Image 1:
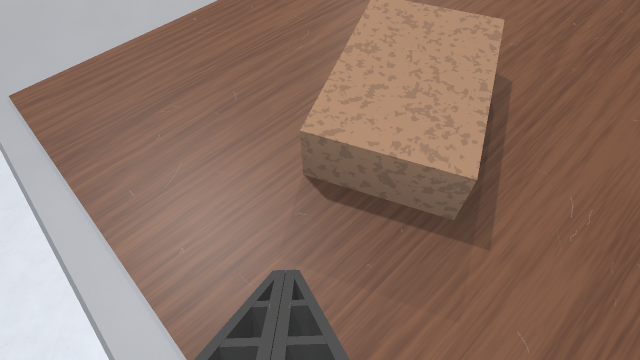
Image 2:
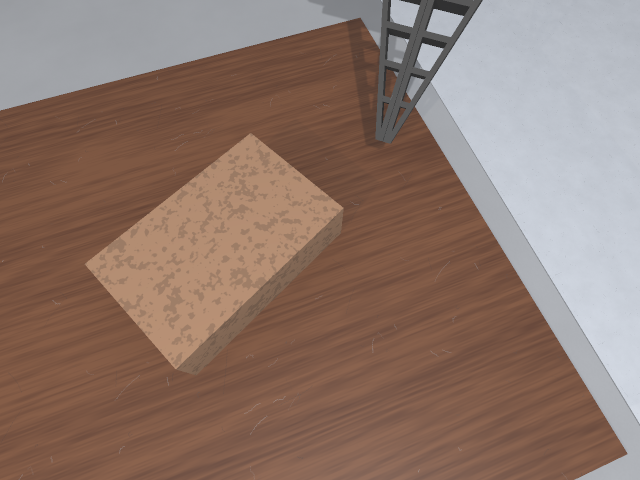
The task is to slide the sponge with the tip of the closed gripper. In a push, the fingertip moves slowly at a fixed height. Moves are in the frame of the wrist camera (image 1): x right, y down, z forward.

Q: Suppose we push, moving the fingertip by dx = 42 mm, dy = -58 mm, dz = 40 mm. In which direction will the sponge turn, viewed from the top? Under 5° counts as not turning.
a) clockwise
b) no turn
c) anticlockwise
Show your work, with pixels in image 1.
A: The push goes from [286, 282] to [394, 117].
In image 1, it goes mostly up.
The center of mass is at [408, 93]. Projected to the push's height, it's at [409, 89].
The push's line passes through the center of mass.
Pushing up, through the center of mass, slides it with almost no turn.
Answer: b

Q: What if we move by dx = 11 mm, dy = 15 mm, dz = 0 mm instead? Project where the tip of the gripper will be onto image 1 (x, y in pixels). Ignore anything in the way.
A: [321, 329]

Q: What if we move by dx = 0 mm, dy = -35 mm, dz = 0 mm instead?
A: [286, 170]

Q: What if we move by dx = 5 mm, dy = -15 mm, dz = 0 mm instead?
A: [302, 234]

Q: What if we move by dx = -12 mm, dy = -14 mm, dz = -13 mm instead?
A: [238, 245]
